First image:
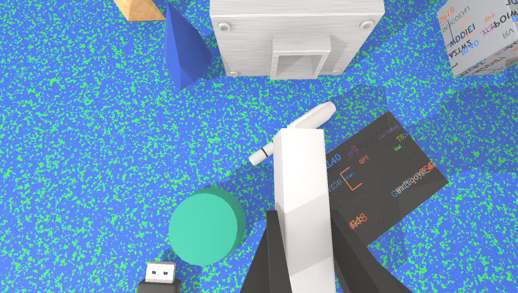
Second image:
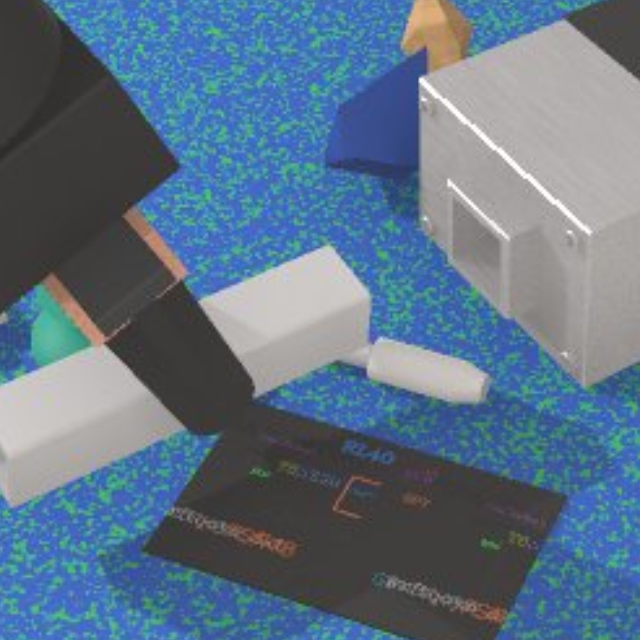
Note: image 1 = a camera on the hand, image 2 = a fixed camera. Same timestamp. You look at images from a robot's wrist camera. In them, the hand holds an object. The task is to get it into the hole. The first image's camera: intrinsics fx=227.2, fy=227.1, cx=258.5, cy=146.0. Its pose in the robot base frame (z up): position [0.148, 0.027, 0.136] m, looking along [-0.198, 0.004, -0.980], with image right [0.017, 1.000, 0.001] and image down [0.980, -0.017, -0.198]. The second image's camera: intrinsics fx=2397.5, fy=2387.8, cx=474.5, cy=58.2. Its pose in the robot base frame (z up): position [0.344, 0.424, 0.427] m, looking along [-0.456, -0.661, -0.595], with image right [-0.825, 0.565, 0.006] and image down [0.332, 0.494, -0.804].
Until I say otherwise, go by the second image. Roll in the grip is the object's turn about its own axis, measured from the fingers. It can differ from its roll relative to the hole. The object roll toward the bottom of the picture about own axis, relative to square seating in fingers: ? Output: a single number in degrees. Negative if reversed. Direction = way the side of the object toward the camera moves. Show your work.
Across its tip, its midline runs from [326, 269] to [369, 322]
Square in the fingers, that would run from [326, 273] to [369, 318]
So it's rolled about 8° toward the bottom of the picture
Answer: 8
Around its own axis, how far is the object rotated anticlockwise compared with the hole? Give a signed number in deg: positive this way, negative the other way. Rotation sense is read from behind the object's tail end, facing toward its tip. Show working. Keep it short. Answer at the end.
Across its tip, its midline runs from [326, 269] to [369, 322]
Matched to the hole, that would run from [326, 273] to [369, 318]
So it's rolled about 8° clockwise
Answer: -8
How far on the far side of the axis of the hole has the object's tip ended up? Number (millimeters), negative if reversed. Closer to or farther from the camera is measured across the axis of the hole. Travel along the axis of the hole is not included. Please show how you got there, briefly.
The second image: tip at [347, 295], hole at [476, 250]
The first image: tip at [296, 134], hole at [297, 67]
Let g be the gap along the axis, d the offset away from the second image's camera, and s the offset downward in the second image
s ≈ -2.8 mm
In the second image it looks 33.4 mm out along the axis: 0.9 g + 0.43 d = 33.4
In the first image it looks -2.1 mm across the axis (right is positive): -0.81 d + 0.58 s = -2.1
Solving: g = 36.8 mm, d = 0.6 mm
Answer: 0.6
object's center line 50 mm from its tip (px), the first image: [302, 243]
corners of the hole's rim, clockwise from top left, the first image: [278, 55], [322, 54], [312, 76], [275, 77]
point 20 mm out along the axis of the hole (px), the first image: [299, 102]
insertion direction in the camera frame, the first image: [-0.02, -0.98, 0.20]
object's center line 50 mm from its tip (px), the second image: [167, 375]
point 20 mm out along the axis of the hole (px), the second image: [410, 280]
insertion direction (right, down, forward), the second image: [0.83, -0.33, 0.46]
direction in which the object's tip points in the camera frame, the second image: [0.83, -0.33, 0.46]
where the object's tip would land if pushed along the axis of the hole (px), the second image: [471, 240]
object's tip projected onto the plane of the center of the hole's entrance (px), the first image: [293, 65]
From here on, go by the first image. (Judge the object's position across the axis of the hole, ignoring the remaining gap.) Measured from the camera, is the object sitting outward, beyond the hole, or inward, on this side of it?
Inward
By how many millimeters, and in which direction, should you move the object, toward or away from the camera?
1.9 mm away from the camera
